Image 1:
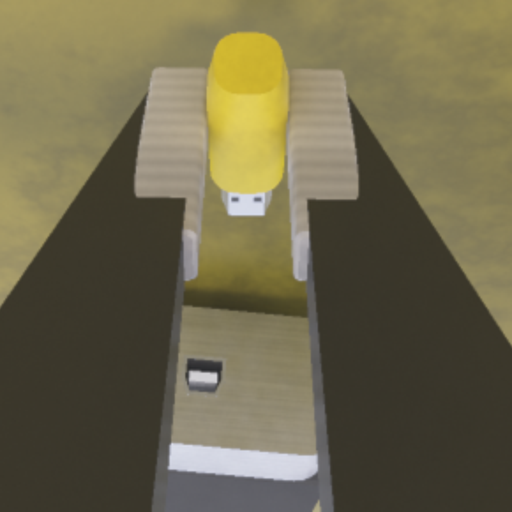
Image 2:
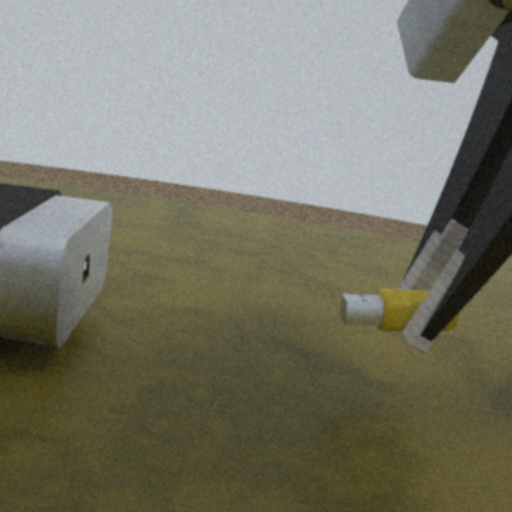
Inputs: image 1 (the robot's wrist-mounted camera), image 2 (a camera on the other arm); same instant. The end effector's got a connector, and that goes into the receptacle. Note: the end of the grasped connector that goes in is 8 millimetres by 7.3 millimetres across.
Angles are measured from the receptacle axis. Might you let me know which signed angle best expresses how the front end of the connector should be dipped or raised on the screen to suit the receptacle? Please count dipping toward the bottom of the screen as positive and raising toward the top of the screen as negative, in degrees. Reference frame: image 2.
-6°
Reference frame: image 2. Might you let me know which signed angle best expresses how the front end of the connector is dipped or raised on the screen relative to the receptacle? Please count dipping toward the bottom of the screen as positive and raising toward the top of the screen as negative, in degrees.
+6°
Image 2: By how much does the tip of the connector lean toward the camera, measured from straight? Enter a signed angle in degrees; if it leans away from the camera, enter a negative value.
3°
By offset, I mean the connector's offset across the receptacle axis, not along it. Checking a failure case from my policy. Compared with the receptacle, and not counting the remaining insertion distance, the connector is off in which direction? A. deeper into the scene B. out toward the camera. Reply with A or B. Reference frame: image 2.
B
